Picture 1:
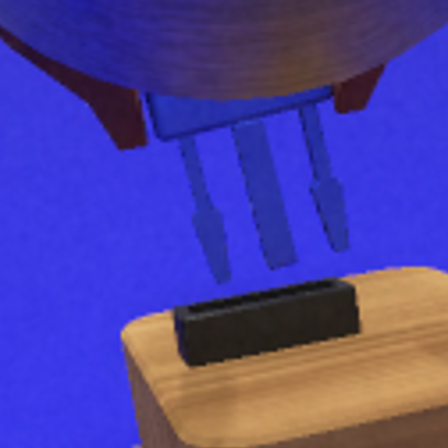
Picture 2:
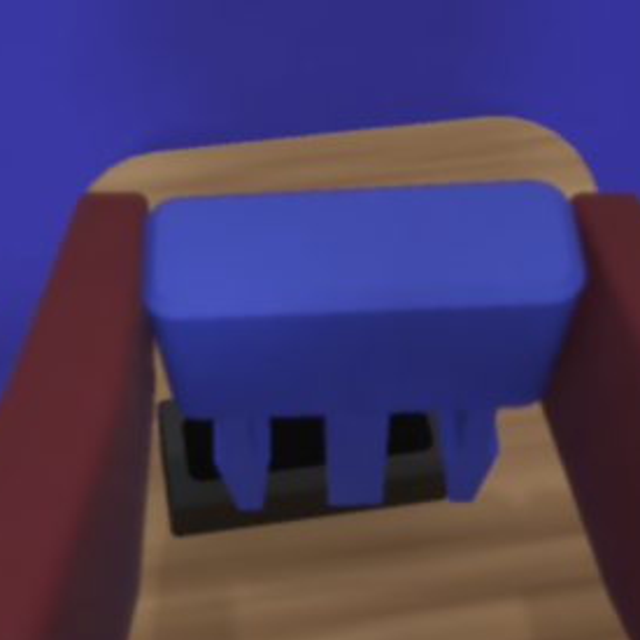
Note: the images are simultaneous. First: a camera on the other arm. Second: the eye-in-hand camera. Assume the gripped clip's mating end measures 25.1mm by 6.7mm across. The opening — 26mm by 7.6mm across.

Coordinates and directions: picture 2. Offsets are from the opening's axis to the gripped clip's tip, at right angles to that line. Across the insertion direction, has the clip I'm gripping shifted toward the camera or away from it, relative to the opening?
It has shifted toward the camera.
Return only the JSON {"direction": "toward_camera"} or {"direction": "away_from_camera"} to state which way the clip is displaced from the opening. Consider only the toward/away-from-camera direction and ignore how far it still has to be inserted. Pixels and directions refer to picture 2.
{"direction": "toward_camera"}
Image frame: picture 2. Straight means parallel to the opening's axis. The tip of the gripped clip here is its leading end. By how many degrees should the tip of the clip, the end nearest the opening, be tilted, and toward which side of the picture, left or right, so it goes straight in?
5° to the left
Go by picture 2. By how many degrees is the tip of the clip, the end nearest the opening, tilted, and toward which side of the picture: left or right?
5° to the right
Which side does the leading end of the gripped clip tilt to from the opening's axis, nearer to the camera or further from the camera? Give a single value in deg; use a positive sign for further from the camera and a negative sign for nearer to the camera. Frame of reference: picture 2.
3
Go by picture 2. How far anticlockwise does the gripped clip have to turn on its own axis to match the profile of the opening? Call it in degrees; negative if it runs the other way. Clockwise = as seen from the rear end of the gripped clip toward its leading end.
8
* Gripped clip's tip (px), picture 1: (281, 263)
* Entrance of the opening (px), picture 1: (262, 296)
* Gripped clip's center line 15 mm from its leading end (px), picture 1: (259, 175)
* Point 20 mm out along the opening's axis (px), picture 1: (244, 181)
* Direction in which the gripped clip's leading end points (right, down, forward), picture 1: [0.24, 0.93, 0.27]
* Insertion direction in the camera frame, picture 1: [0.14, 0.96, 0.24]
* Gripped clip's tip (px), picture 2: (352, 472)
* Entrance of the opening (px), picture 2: (307, 432)
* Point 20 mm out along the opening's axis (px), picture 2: (323, 339)
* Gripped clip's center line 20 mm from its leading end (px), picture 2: (354, 384)
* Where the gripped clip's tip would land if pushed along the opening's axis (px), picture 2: (346, 497)
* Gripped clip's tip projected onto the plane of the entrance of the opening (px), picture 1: (287, 300)
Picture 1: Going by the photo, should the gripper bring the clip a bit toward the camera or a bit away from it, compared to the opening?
A bit away from the camera, 6.8 mm.
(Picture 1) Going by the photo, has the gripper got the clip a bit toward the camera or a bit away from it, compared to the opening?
A bit toward the camera, 6.8 mm.
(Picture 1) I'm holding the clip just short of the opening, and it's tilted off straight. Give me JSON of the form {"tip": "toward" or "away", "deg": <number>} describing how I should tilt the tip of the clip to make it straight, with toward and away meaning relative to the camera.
{"tip": "toward", "deg": 2}
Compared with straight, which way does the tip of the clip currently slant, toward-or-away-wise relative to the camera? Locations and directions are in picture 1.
Away from the camera
